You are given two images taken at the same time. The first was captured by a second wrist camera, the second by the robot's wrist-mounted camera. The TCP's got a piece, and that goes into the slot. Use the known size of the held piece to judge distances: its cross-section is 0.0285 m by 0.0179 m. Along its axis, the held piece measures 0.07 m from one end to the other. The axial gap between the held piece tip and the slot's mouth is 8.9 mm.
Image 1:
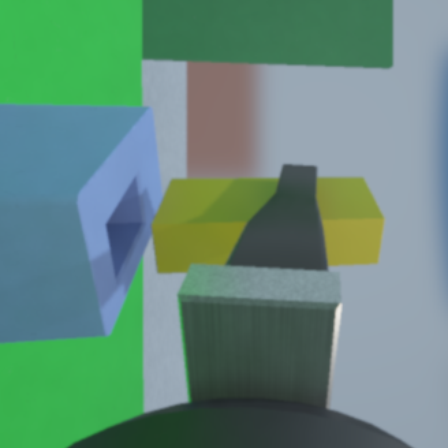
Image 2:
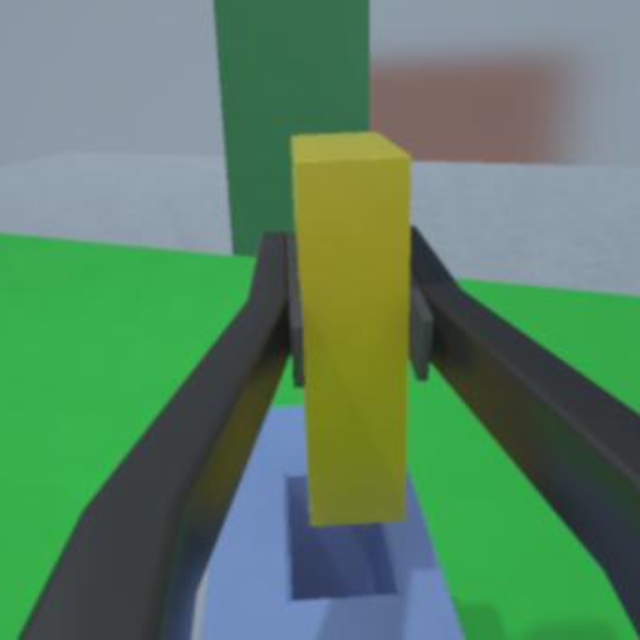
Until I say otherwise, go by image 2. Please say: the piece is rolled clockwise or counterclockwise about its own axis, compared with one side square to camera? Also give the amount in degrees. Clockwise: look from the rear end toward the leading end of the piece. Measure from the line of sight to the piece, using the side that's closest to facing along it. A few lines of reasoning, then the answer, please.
Across its leading end, its midline runs from (306, 471) to (390, 466)
Square to the camera, that would run from (306, 467) to (390, 470)
So it's rolled about 6° counterclockwise
Answer: 6° counterclockwise
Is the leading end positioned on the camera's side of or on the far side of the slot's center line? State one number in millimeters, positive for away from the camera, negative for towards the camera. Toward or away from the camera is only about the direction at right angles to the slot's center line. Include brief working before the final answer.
Image 2: leading end at (348, 469), slot at (335, 524)
Image 1: leading end at (164, 222), slot at (129, 223)
Let g be the gap along the axis, d the offset away from image 2's camera, and s the offset to the right in image 2
s ≈ 2.9 mm
In image 2 it looks 10.2 mm out along the axis: 0.69 g + 0.72 d - 0.01 s = 10.2
In image 1 it looks 10.4 mm out along the axis: 0.96 g + 0.26 d + 0.13 s = 10.4
Solving: g = 8.9 mm, d = 5.7 mm
Answer: 5.7
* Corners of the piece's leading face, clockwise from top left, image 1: (170, 178), (175, 221), (156, 274), (150, 224)
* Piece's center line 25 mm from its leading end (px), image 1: (242, 220)
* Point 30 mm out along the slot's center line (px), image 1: (228, 221)
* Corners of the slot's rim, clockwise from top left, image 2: (287, 473), (369, 468), (397, 589), (291, 597)
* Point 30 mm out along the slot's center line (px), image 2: (332, 399)
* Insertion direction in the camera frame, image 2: [0.04, 0.96, 0.26]
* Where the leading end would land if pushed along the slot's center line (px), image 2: (349, 503)
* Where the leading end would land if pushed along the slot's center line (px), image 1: (135, 223)
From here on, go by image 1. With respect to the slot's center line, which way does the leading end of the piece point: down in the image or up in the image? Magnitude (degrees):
0°
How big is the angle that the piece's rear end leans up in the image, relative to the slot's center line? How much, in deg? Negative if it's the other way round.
0
